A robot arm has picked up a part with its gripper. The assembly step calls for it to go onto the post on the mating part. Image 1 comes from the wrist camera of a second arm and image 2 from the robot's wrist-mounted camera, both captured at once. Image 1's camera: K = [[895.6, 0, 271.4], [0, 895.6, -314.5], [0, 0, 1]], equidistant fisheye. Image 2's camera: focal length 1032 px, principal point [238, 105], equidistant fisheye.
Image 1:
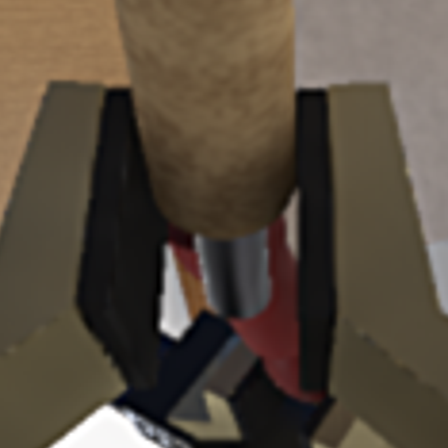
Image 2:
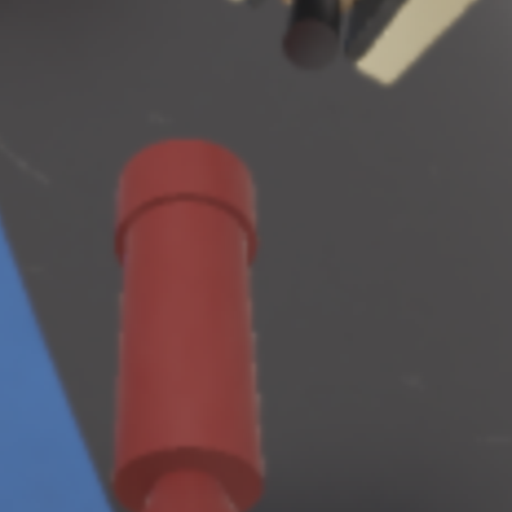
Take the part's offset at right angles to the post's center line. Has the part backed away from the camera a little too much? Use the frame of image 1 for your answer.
Yes
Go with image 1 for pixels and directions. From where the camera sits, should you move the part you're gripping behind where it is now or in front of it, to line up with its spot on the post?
In front
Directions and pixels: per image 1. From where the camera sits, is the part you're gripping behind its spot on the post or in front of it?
Behind
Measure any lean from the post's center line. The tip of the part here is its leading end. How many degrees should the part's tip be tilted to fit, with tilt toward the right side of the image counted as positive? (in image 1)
12°
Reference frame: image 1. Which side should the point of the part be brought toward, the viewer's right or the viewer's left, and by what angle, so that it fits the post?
The viewer's right, 12°
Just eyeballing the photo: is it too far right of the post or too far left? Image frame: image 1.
It's too far left.
